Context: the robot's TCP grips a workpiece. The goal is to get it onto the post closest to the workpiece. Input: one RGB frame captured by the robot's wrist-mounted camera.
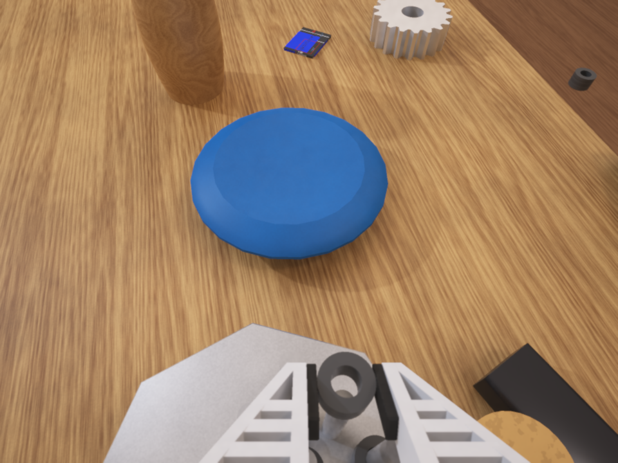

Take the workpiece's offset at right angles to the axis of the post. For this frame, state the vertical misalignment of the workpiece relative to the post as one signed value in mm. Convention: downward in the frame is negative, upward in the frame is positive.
+2.7 mm
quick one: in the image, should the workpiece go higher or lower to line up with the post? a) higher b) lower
b
